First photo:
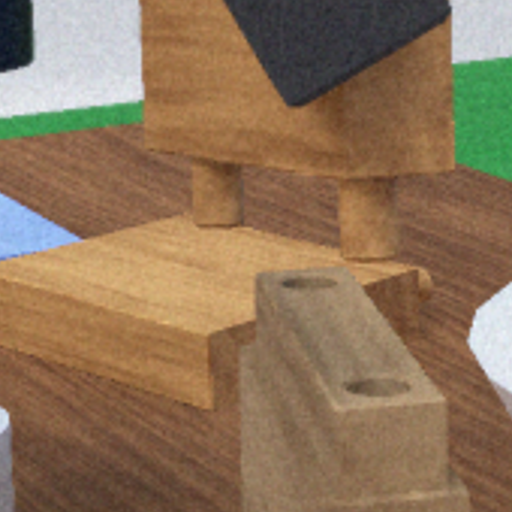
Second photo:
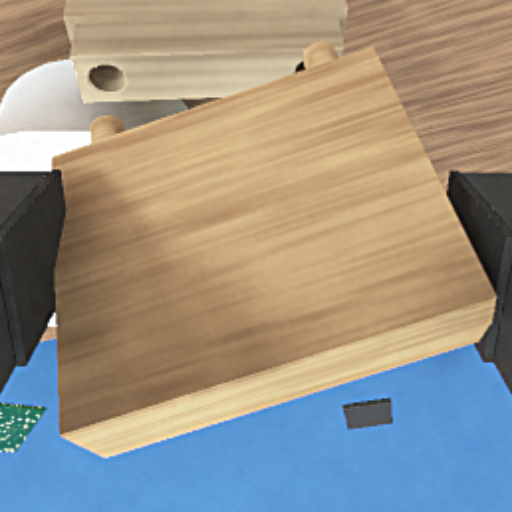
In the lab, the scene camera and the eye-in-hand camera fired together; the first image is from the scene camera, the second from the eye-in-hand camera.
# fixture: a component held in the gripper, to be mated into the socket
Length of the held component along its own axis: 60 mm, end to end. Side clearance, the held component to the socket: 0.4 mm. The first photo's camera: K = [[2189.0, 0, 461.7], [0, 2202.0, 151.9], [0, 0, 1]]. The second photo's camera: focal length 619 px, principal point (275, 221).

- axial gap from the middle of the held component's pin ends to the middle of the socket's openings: 11.0 mm
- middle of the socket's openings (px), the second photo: (211, 76)
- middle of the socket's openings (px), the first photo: (341, 328)
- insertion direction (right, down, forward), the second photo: [-0.08, -0.80, 0.59]
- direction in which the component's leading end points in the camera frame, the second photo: [-0.23, -0.79, 0.57]
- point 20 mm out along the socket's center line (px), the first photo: (339, 165)
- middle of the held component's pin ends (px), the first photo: (289, 242)
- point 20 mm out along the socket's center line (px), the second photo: (213, 146)
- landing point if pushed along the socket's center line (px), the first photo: (290, 332)
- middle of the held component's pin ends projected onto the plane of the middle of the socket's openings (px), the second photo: (210, 52)
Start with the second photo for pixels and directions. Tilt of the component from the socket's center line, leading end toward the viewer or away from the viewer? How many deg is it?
toward, 0.3°
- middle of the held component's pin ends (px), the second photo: (211, 90)
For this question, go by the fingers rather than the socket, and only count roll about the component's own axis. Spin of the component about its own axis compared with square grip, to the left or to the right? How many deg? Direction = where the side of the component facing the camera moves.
left, 14.7°
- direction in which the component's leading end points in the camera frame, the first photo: [0.03, 1.00, 0.08]
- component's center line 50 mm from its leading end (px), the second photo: (269, 323)
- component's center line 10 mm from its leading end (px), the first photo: (286, 157)
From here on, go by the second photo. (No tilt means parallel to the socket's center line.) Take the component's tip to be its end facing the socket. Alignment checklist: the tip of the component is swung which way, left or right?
left
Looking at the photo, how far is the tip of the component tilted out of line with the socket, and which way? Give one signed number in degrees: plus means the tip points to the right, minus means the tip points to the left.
-8.3°
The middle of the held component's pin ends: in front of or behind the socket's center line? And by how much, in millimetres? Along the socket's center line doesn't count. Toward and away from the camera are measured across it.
in front, 6.1 mm
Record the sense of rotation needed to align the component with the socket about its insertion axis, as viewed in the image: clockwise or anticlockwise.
clockwise
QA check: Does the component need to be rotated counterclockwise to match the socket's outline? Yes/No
No
